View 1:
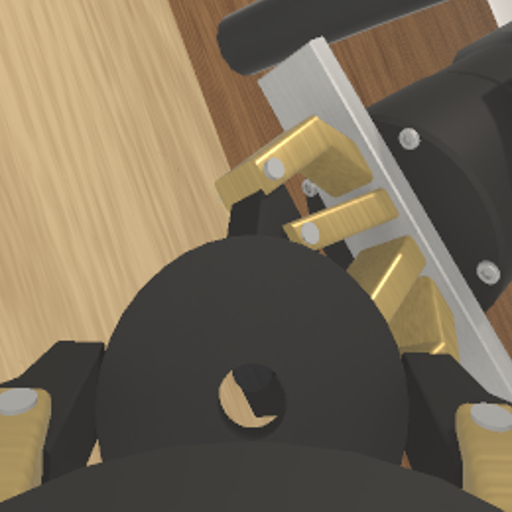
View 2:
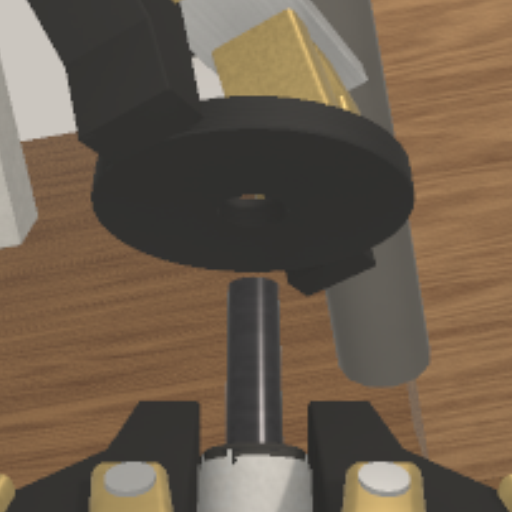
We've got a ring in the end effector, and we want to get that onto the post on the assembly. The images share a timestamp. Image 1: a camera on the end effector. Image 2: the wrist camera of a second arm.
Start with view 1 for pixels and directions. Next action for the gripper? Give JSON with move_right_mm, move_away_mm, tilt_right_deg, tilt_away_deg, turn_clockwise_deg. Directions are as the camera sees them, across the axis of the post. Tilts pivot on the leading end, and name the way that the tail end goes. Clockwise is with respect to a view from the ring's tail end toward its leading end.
{"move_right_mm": 0.0, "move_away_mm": 0.0, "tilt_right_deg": 0, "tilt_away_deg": 0, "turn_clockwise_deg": 0}
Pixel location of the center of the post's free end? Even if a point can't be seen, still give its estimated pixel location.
[252, 369]
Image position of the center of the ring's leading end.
[252, 390]
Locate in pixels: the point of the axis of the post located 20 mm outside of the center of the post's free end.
[252, 415]
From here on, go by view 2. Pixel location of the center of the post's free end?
[253, 286]
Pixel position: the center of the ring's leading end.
[252, 211]
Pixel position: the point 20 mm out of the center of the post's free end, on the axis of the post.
[252, 147]
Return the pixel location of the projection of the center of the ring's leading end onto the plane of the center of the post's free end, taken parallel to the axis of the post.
[253, 286]
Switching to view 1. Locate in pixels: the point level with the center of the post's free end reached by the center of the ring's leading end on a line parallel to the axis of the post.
[252, 369]
